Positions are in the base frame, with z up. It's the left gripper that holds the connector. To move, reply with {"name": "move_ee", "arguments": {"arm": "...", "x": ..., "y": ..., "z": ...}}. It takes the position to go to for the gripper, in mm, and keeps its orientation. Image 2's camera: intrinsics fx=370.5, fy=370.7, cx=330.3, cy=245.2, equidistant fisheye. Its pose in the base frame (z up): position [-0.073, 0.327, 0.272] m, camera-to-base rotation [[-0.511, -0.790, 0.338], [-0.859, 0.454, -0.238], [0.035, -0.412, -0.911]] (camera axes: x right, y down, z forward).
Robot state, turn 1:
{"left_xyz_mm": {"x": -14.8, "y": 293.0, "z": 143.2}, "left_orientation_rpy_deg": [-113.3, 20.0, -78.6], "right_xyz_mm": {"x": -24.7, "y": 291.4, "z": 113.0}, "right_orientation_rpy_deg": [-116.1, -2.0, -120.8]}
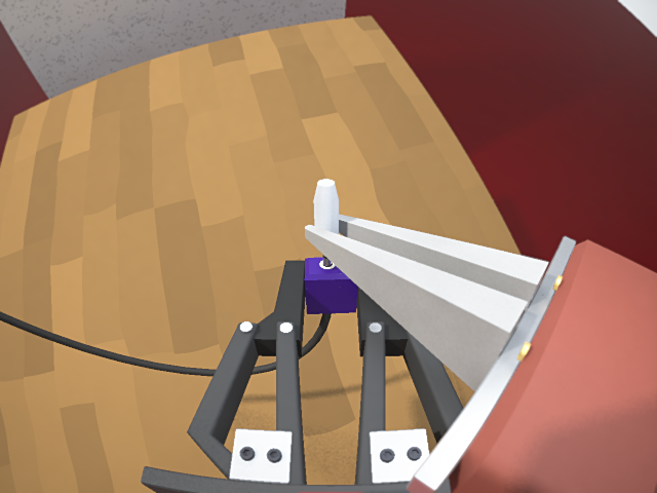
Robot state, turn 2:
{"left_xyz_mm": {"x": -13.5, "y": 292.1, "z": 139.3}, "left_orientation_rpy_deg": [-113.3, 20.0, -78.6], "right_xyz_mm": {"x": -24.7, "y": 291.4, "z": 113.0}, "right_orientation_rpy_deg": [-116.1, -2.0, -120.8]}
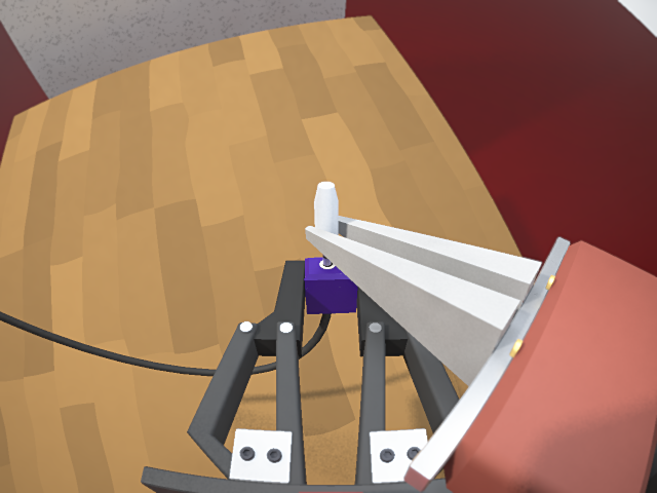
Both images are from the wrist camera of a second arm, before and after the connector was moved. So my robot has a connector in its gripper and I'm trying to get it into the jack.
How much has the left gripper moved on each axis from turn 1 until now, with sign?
{"x": 1.3, "y": -0.9, "z": -3.9}

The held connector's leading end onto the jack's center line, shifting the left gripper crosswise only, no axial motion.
{"name": "move_ee", "arguments": {"arm": "left", "x": -13.4, "y": 291.8, "z": 139.2}}
